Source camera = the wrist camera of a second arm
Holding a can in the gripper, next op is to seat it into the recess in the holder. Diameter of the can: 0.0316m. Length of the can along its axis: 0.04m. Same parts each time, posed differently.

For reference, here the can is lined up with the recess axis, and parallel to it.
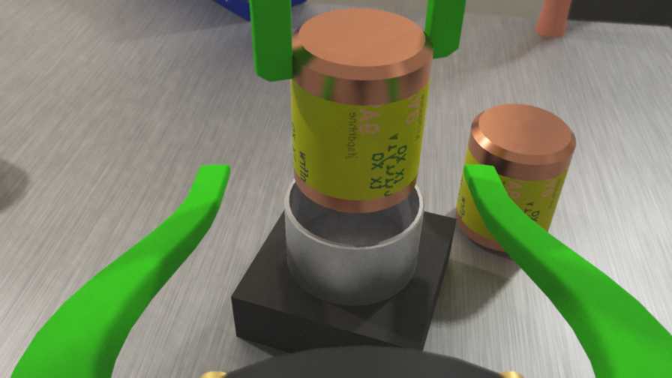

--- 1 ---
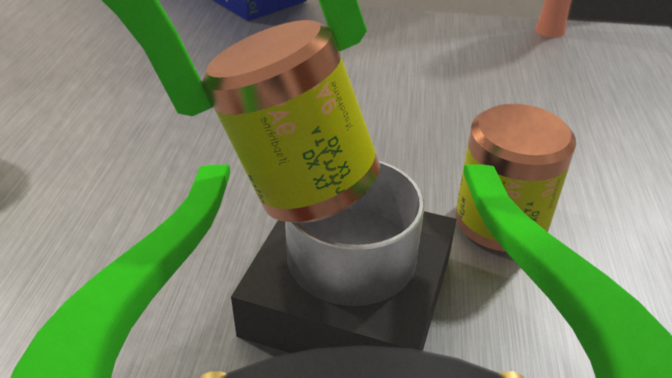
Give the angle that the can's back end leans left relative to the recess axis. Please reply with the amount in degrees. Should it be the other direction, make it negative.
+20
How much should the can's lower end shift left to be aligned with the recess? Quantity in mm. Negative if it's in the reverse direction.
-8
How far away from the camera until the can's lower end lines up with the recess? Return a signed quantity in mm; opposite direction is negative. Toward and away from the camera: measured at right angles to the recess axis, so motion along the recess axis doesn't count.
+3
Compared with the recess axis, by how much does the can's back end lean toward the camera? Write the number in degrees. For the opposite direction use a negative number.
-8

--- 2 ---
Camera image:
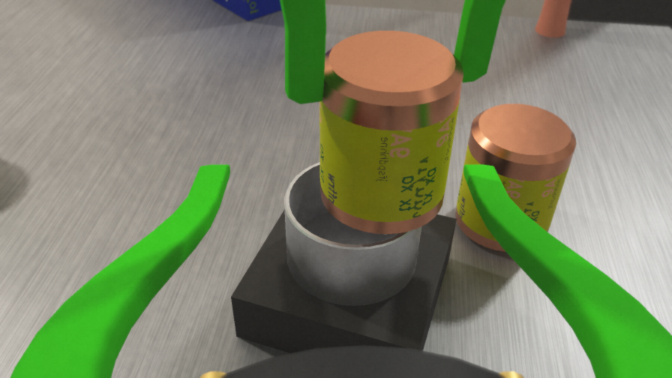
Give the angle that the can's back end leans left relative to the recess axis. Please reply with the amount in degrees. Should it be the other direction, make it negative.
0
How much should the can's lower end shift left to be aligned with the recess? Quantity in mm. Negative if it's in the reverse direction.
+7
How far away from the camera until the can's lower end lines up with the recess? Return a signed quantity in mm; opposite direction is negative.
+2
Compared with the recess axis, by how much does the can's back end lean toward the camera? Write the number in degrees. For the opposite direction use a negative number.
0

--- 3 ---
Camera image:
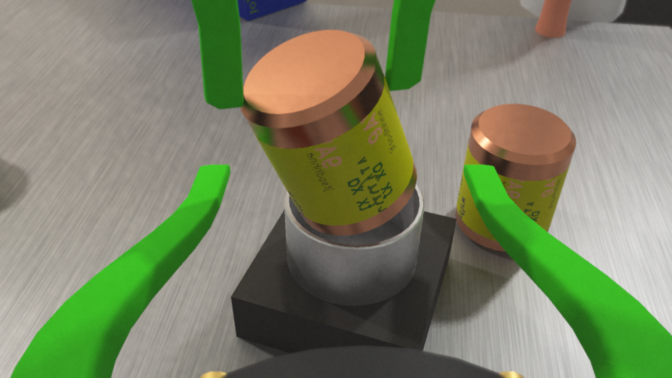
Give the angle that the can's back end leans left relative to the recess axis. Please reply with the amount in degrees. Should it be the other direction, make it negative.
+19
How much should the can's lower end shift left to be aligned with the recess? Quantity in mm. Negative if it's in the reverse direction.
+1
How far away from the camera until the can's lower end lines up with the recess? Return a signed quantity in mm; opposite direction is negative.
+3
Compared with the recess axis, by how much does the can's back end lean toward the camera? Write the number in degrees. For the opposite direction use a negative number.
+7

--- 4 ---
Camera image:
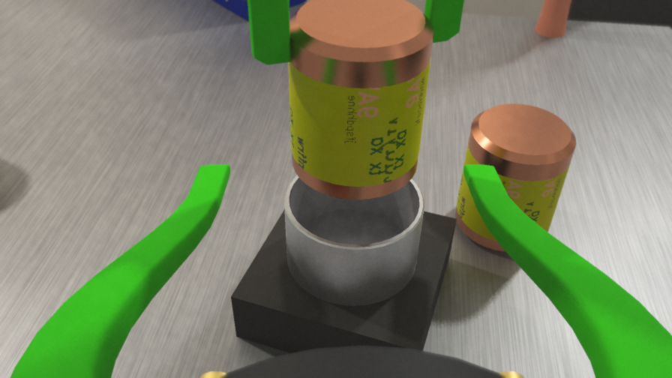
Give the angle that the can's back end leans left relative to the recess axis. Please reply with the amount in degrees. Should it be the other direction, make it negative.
0
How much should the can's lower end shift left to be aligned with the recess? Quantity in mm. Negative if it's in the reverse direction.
0
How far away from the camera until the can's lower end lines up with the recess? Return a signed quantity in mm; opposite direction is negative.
0
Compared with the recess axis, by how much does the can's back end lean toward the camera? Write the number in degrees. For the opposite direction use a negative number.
0

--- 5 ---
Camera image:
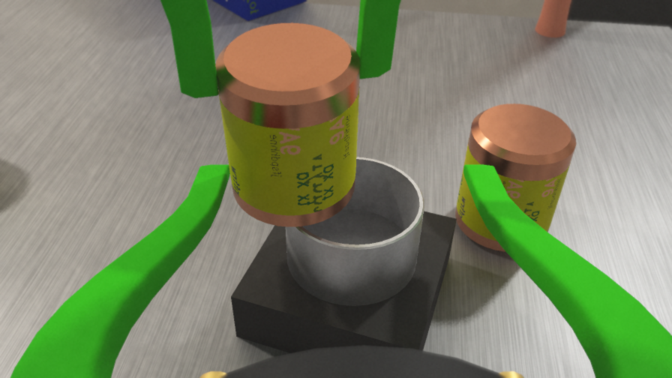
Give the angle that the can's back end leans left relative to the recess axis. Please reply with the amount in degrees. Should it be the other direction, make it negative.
0
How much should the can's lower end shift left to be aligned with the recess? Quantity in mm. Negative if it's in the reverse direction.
-16
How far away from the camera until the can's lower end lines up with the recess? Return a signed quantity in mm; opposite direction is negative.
0
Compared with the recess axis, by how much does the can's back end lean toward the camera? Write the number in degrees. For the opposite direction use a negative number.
+4

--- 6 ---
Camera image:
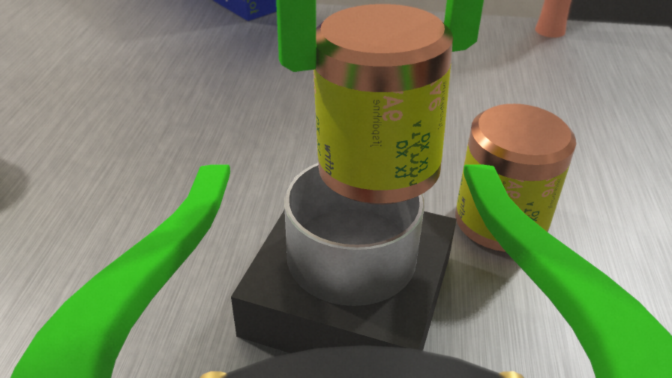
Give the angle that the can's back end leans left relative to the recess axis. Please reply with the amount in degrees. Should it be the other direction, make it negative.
+2
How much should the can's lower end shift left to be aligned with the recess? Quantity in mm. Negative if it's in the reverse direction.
+6
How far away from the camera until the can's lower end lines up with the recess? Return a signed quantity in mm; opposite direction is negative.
-3
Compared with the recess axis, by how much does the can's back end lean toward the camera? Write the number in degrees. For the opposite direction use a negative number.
-3
